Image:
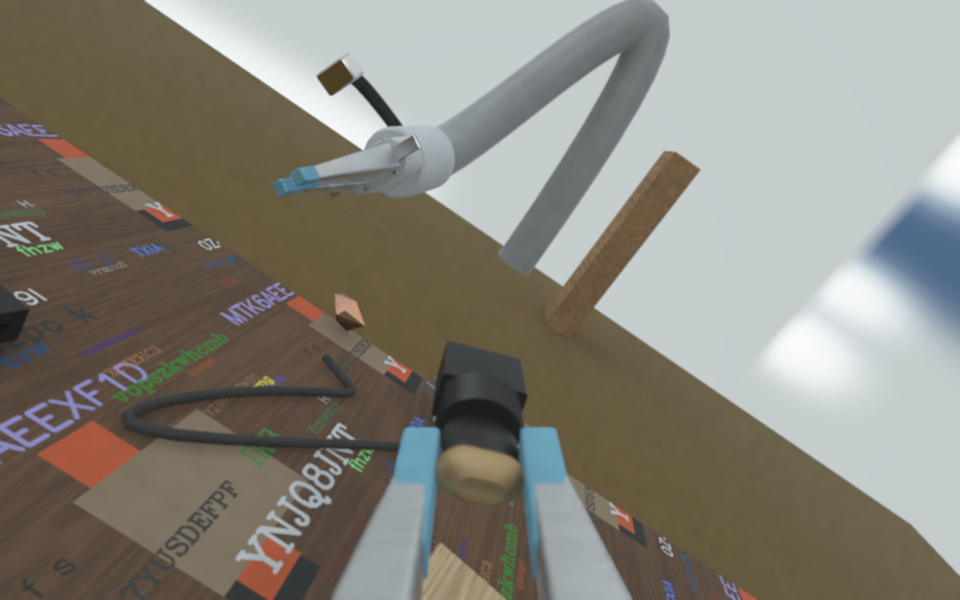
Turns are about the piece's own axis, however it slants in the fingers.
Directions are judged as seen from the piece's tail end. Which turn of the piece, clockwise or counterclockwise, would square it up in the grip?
Counterclockwise

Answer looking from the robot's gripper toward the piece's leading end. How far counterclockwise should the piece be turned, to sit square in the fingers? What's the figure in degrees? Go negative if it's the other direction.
16
